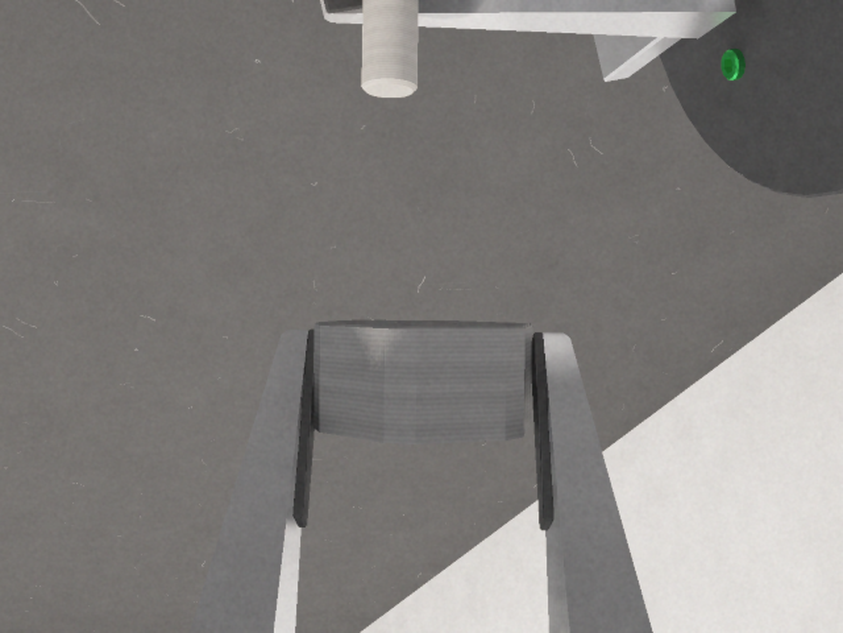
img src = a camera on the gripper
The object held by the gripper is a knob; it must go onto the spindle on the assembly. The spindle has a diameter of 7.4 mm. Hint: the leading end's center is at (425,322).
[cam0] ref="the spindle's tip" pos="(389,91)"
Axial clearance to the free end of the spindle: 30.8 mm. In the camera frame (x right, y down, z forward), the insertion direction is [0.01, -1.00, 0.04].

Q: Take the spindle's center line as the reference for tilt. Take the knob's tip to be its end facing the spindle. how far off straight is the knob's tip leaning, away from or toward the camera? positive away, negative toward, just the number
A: -4°
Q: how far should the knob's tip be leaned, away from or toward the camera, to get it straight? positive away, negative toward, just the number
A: +4°
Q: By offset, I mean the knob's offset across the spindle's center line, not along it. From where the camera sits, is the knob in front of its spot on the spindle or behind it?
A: in front
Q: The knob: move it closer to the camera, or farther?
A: Farther
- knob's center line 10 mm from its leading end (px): (424,402)
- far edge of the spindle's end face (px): (389,97)
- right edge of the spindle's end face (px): (413,91)
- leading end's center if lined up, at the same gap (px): (386,323)
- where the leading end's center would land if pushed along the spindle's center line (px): (428,82)
